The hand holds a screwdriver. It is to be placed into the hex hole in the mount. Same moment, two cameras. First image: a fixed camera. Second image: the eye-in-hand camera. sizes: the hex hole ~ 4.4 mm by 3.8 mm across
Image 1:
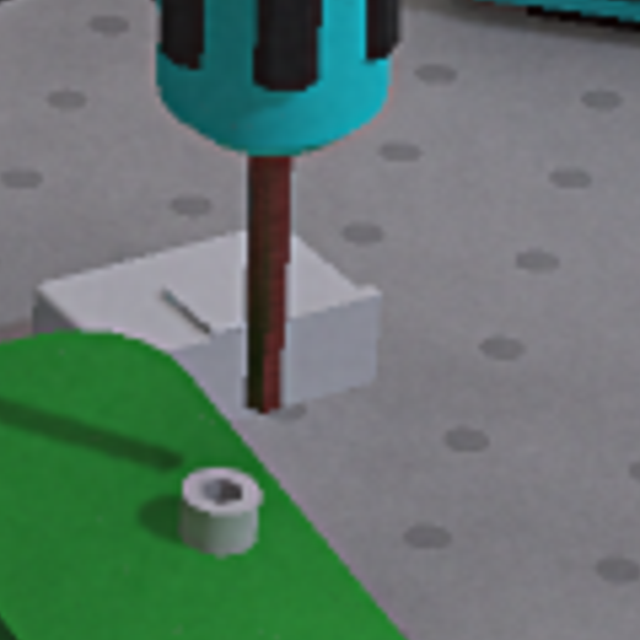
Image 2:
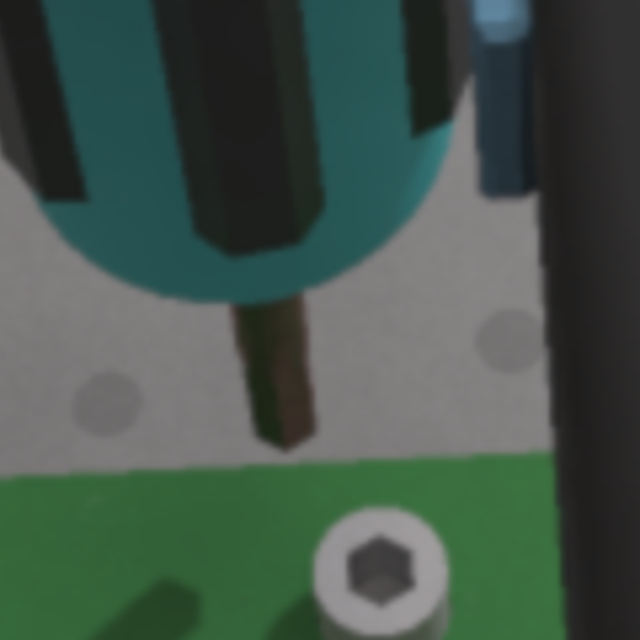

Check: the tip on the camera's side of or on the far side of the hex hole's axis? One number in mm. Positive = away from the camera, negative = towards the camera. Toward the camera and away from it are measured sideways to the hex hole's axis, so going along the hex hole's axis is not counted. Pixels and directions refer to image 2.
7
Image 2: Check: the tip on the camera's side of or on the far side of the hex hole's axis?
Far side
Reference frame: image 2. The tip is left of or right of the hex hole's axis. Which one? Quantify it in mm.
Left, 4 mm
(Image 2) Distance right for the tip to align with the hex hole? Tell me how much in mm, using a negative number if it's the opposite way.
4
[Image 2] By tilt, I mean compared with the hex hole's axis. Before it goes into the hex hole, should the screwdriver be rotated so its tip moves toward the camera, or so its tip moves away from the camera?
It should be rotated so its tip moves toward the camera.
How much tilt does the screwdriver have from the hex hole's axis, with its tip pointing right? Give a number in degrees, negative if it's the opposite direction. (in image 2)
1
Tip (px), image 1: (263, 403)
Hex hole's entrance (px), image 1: (221, 491)
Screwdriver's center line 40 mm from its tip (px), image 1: (273, 56)
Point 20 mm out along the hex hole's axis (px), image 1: (239, 319)
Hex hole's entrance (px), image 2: (380, 570)
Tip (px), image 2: (285, 420)
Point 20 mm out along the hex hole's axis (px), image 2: (364, 395)
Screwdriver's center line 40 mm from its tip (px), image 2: (229, 67)
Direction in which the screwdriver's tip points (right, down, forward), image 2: [0.05, 0.64, 0.77]
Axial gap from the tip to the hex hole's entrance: 5 mm
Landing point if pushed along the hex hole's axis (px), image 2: (291, 466)
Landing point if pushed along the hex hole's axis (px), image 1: (258, 449)
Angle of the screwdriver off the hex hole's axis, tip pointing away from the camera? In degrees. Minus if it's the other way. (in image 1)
2
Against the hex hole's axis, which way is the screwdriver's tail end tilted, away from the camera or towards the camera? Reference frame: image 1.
Towards
